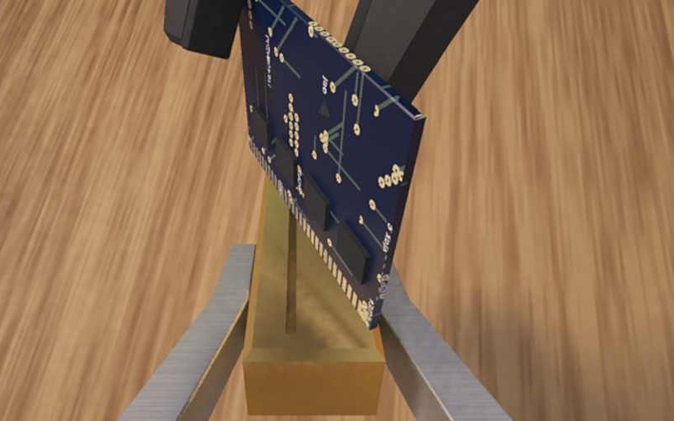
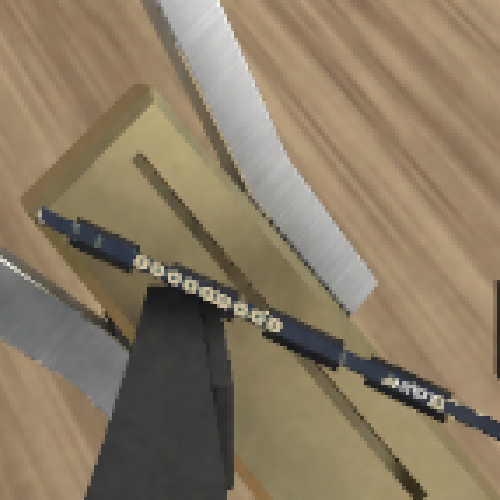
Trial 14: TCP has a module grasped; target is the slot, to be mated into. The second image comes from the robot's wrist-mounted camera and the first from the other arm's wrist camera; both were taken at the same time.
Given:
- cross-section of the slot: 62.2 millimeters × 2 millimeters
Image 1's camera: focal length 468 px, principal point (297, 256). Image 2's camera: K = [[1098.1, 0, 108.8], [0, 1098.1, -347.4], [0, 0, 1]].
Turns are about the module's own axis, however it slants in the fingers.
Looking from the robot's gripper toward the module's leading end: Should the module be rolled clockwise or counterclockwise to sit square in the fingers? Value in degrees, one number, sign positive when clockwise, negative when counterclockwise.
-23
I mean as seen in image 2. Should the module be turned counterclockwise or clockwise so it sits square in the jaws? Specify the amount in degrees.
counterclockwise, 23°
